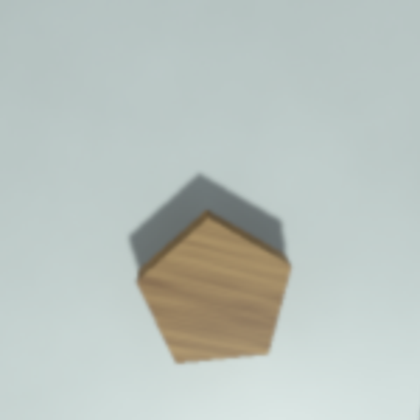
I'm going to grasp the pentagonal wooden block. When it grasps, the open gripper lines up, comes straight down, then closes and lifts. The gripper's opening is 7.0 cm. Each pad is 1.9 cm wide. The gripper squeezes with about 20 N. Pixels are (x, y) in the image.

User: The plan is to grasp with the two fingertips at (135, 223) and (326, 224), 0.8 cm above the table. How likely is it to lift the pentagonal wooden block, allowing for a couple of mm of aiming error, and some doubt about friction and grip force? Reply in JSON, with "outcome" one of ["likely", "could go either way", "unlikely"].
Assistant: {"outcome": "unlikely"}
